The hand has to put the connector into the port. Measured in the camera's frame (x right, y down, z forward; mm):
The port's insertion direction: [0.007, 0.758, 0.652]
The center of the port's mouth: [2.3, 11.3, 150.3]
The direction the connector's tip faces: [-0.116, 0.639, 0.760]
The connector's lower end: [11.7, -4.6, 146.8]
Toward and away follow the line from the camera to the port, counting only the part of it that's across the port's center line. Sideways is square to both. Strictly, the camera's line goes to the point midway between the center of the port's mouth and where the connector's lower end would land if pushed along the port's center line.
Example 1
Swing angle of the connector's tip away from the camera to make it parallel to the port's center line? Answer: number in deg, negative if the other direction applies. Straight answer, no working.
-8.8
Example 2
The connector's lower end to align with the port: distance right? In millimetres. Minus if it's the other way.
-9.0
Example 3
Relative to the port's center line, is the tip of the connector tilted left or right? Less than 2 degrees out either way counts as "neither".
left
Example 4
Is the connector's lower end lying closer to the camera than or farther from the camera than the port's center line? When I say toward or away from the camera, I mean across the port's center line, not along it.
farther
